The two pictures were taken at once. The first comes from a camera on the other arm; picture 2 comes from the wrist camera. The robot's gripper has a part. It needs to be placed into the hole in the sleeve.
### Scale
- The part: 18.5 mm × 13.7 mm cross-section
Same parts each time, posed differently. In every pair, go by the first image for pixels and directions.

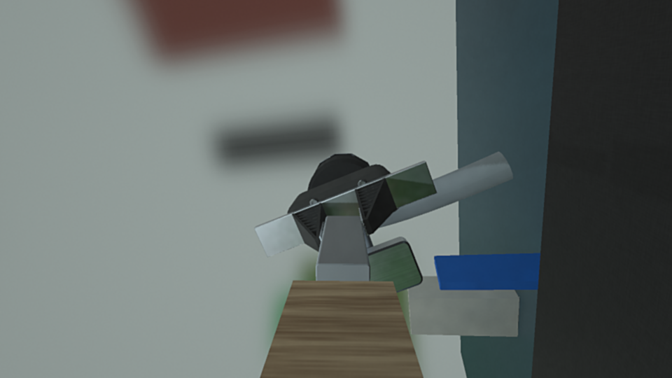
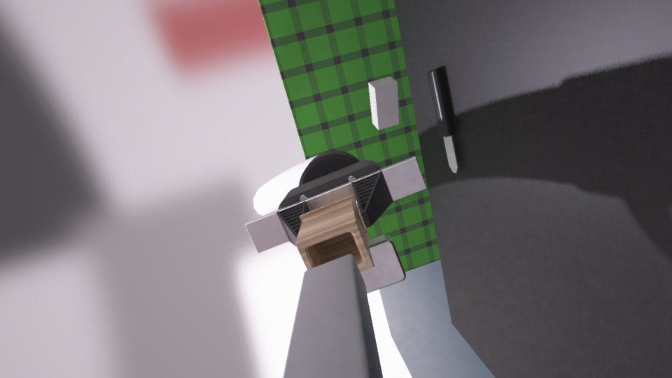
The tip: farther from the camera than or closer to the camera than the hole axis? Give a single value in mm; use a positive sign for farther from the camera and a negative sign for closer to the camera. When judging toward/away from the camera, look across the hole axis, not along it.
0
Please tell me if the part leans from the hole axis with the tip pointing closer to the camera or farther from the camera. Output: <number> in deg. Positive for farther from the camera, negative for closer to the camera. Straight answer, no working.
0
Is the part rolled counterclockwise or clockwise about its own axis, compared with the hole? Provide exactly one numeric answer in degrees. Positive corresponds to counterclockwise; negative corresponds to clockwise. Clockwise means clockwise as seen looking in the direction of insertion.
0
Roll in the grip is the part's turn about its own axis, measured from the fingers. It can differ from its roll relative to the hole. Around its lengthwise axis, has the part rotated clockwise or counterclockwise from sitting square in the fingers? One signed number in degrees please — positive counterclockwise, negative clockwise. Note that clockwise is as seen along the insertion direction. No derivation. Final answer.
22
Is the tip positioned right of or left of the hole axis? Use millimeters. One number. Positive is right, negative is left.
0

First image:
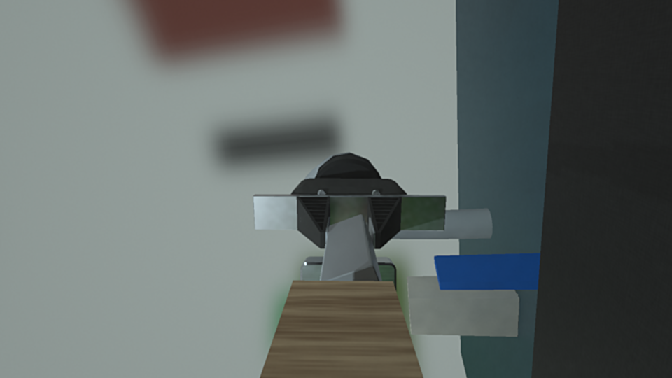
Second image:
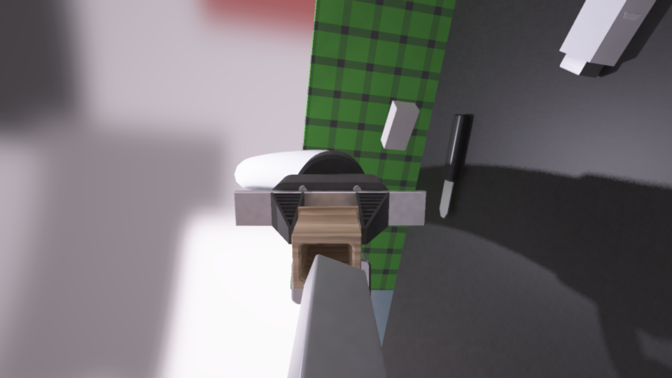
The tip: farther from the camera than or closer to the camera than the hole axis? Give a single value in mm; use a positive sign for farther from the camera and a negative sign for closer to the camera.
0
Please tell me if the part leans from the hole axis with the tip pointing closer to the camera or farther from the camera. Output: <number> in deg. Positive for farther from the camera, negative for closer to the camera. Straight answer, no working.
0
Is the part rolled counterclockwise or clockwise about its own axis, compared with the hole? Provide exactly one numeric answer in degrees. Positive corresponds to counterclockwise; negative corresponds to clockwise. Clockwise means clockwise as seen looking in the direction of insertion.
-21
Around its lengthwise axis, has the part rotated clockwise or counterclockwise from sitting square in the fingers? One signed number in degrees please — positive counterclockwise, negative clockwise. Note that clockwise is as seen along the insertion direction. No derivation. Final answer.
-21
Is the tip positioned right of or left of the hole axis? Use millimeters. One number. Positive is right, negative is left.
3

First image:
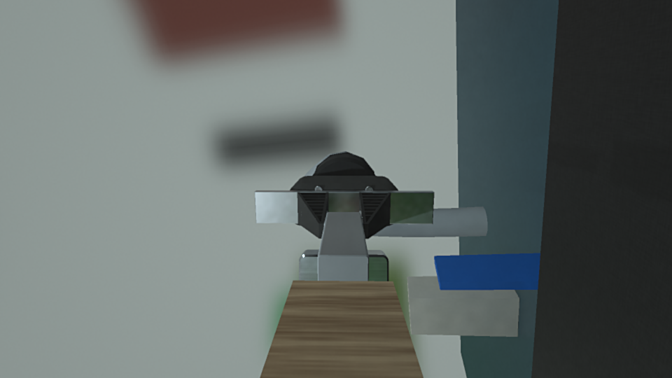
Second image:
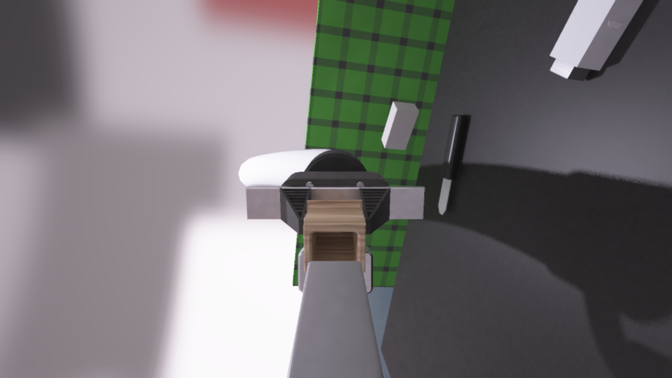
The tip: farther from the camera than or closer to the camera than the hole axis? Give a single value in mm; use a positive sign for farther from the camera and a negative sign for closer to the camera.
0
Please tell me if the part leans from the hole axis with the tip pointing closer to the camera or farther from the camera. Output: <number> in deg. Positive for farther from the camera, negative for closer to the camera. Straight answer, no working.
0
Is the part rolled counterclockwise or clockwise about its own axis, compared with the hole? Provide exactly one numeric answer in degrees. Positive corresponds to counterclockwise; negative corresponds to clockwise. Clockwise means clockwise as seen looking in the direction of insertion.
0
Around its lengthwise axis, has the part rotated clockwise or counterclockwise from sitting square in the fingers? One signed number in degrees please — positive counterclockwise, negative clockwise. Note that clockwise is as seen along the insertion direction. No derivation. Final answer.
0
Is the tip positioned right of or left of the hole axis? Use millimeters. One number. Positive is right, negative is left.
0

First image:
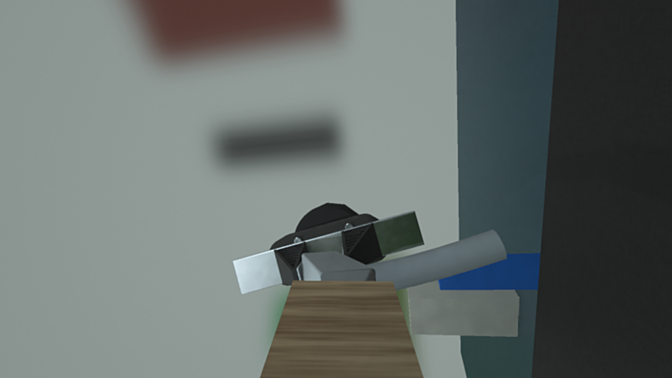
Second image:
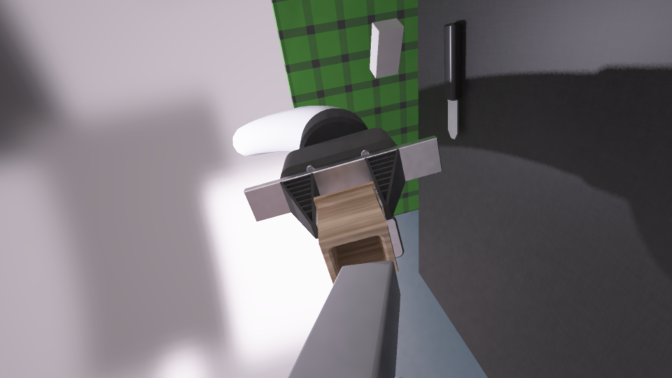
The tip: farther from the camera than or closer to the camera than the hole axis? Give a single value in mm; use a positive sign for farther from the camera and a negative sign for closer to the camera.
0
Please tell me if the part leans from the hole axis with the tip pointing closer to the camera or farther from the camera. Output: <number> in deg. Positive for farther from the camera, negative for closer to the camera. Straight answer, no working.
-16
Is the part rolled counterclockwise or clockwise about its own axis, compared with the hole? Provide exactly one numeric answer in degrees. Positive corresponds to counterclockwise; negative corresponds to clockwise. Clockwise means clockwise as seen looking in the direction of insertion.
-1
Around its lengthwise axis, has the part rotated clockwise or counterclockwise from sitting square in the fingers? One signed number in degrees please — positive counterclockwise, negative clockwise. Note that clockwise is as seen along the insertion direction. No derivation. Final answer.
13
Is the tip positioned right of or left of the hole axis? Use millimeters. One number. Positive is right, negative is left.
2

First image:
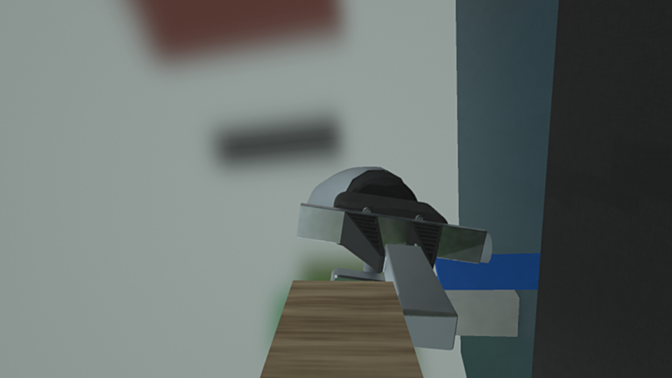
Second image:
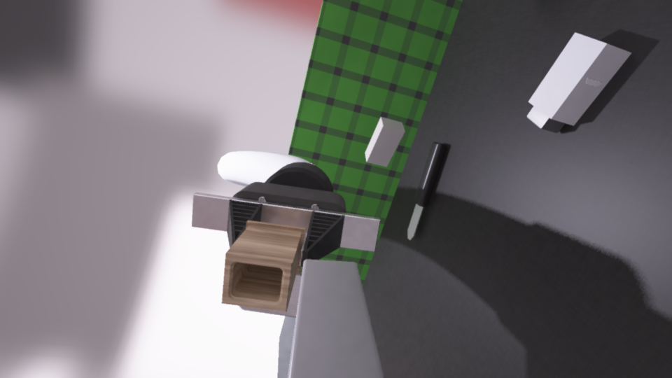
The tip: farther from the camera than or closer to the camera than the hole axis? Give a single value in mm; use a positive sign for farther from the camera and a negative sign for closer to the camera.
20
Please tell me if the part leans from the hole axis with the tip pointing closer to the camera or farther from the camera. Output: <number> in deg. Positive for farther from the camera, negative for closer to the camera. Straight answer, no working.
0
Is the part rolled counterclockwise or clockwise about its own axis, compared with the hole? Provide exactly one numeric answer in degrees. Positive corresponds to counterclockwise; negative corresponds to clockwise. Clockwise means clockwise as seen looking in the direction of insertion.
4
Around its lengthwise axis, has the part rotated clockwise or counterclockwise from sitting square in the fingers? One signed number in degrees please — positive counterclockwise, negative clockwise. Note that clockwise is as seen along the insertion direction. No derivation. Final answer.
-5
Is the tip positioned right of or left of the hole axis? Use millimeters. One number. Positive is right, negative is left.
24
